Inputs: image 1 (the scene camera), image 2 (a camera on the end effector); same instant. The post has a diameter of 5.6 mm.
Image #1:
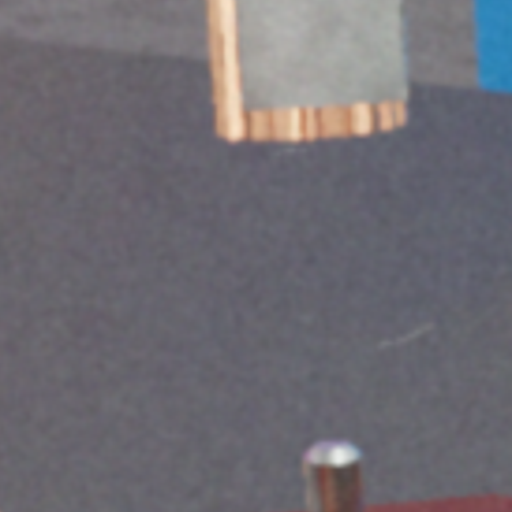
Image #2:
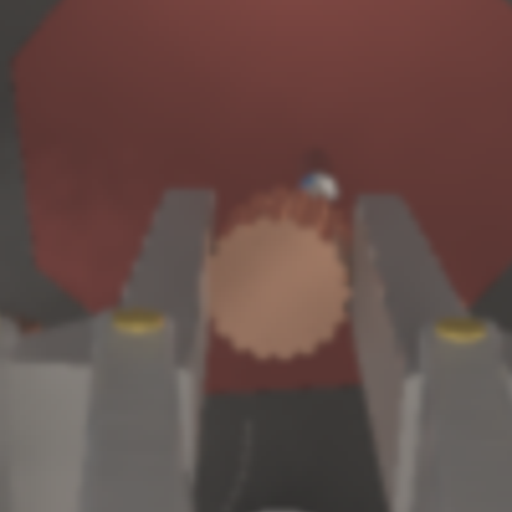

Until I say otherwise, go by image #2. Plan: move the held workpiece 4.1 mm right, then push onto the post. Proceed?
No. Tilt the held workpiece's rear end 6° right, pivoting on its leading end. Then make that move, and push it straight on.
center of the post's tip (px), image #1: [332, 445]
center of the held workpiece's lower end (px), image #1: [310, 127]
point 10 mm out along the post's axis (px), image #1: [325, 348]
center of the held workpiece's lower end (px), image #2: [289, 252]
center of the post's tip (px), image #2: [316, 194]
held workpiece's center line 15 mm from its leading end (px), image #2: [275, 287]
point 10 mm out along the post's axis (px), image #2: [317, 211]
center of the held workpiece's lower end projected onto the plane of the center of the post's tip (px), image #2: [290, 193]
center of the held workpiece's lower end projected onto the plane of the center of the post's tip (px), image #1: [332, 434]
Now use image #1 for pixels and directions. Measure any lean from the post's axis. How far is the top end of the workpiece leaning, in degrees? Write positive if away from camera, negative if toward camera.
+6°
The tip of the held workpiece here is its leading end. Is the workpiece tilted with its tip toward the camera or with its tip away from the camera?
It's tilted 6° with its tip toward the camera.
